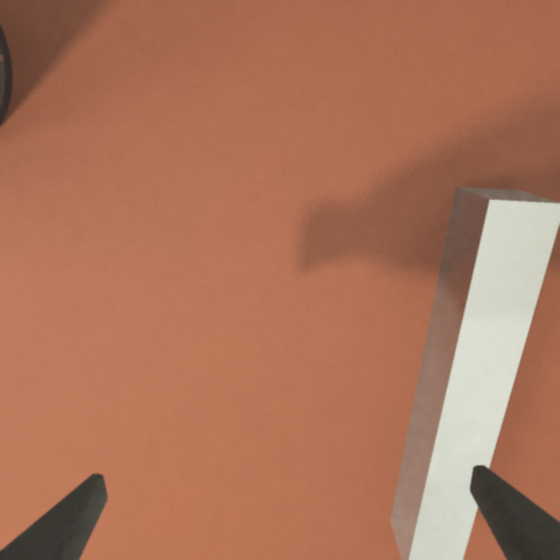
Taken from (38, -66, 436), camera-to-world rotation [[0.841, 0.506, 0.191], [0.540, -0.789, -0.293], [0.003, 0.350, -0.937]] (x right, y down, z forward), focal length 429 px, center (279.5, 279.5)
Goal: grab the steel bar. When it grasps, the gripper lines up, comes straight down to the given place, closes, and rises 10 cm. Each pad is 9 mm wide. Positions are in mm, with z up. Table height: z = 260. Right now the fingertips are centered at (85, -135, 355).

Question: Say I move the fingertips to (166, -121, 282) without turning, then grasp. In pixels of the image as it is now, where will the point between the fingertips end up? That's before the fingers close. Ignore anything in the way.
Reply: (461, 404)

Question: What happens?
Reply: It's held firmly, and lifts cleanly.

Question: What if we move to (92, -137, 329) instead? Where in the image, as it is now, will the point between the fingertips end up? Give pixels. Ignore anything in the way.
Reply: (301, 430)

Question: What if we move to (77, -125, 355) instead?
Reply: (283, 439)

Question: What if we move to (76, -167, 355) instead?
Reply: (193, 549)

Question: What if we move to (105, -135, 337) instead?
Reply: (344, 460)

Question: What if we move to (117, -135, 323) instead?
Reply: (369, 446)

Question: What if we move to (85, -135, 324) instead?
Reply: (285, 402)

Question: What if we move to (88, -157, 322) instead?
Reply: (257, 452)

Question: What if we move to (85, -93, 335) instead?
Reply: (373, 316)
